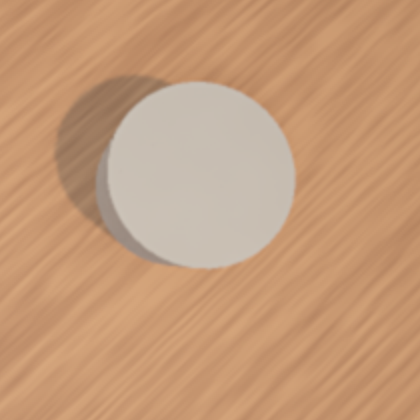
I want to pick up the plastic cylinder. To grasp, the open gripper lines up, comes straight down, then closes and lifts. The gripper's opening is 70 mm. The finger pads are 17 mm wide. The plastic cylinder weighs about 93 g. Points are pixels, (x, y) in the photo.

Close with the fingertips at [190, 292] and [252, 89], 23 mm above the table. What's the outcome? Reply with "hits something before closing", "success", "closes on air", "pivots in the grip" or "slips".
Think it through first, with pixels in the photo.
Way in: clear.
The fingers overlap it by 20 mm from their tips.
Width at the pads: 54 mm
Once gripped, the pads press on it about 10° from head-on.
Weight: about 93 g
Center of mass: [185, 180], 12 mm horizontally from the middle of where it's gripped
The pads can hold that.
Answer: success
